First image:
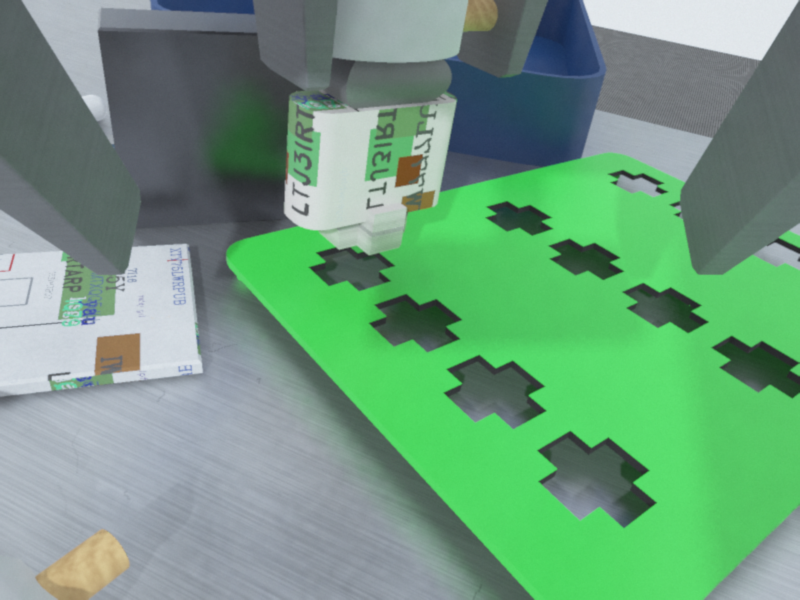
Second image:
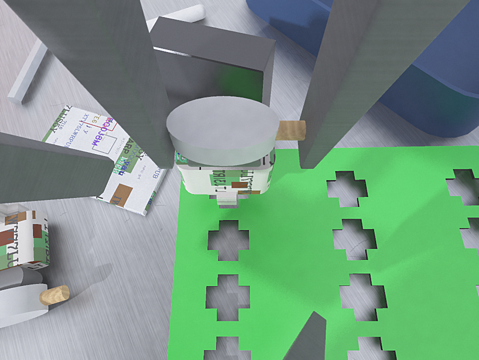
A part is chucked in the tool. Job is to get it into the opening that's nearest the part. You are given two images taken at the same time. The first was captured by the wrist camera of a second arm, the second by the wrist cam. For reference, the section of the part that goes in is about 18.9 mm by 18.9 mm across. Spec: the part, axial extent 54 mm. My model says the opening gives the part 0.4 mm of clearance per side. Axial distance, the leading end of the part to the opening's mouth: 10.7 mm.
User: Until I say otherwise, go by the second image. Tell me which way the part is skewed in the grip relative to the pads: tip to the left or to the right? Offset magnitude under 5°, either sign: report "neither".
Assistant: neither

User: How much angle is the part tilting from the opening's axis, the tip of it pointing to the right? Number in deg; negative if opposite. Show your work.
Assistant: Tip at [227, 186]
50 mm back along its center line: [223, 128]
If it were straight, that would be at [217, 127]
The difference has a component of 5.3 px to the right
At about 3.02 px/mm, that's 5.3 / 3.02 = 1.8 mm
Its top leans asin(1.8 / 50) = 2° that way, so its tip points to the left
Answer: -2

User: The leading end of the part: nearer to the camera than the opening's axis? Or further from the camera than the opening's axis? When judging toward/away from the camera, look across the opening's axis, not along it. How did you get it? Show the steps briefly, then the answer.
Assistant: The second image: tip at [227, 186], opening at [229, 190]
The first image: tip at [361, 233], opening at [352, 266]
Let g be the gap along the axis, d the offset away from the second image's camera, and s the offset to the right in the second image
s ≈ -0.5 mm
In the second image it looks 1.7 mm out along the axis: 0.38 g + 0.92 d = 1.7
In the first image it looks 7.9 mm out along the axis: 0.85 g + 0.38 d + 0.38 s = 7.9
Solving: g = 10.7 mm, d = -2.6 mm
Answer: Nearer
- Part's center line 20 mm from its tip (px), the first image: [371, 153]
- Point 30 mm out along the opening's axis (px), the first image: [361, 151]
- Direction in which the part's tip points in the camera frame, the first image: [-0.15, 0.82, 0.55]
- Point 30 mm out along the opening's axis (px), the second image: [224, 163]
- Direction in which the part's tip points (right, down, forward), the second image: [0.00, 0.40, 0.92]
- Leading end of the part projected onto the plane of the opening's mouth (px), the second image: [228, 195]
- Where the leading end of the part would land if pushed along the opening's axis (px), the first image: [358, 271]

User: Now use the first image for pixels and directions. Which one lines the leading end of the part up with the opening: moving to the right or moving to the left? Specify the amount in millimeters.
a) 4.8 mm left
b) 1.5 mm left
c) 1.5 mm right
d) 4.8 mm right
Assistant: b

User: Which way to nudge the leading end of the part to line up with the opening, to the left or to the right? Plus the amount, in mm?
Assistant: 1.5 mm left
